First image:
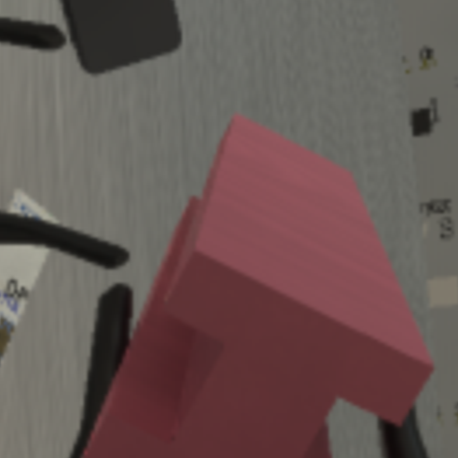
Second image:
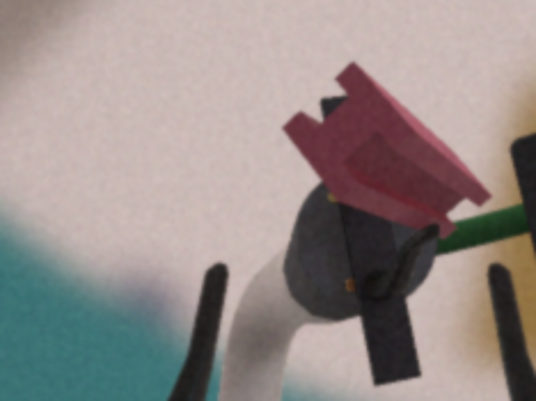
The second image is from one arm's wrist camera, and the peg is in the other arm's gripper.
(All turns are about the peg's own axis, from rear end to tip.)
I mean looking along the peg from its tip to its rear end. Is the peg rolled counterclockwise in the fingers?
Yes
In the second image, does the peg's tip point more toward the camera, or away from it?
Toward
